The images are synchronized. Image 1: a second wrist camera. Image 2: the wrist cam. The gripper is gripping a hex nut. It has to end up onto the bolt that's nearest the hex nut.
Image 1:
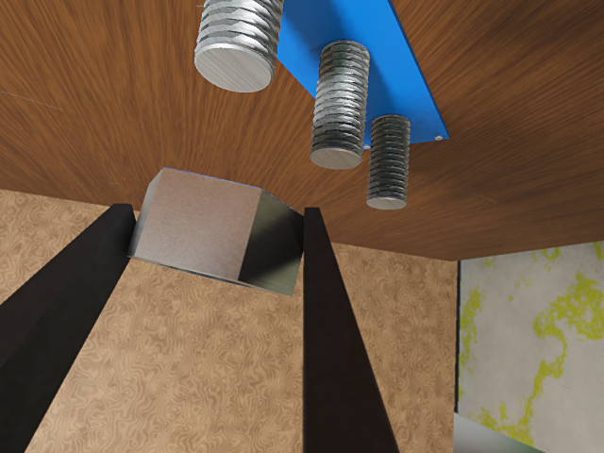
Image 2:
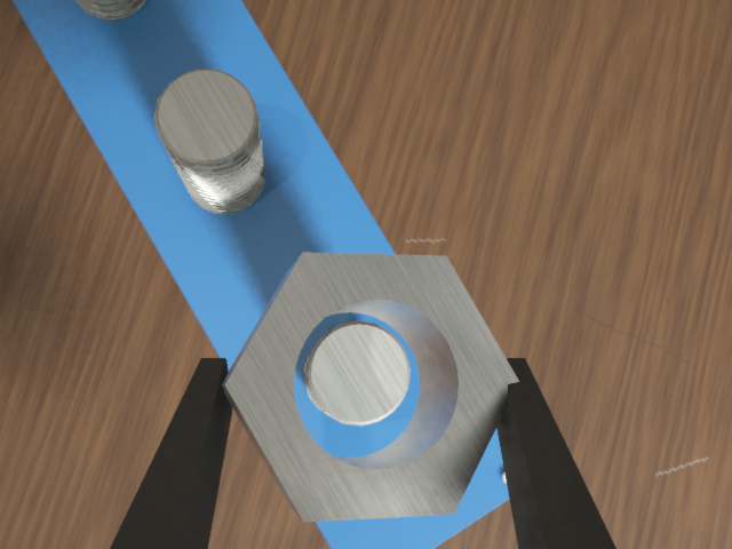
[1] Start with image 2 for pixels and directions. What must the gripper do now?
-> Tilt the hex nut's rear end 7° left, pivoting on its leading end. Move the hex nut 5 mm right and 3 mm up in the image. Then push it straight on.
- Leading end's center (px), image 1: (229,201)
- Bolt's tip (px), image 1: (234,72)
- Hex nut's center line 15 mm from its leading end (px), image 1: (213,255)
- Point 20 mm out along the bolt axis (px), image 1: (223,134)
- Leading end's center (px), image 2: (350,384)
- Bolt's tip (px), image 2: (359,372)
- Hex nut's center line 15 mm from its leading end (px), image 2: (370,383)
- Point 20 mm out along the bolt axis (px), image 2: (368,370)
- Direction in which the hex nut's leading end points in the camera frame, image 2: [-0.21, 0.14, 0.97]
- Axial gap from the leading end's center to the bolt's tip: 40 mm
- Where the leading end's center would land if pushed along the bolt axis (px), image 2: (337,385)
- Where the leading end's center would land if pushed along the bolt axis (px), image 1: (249,68)
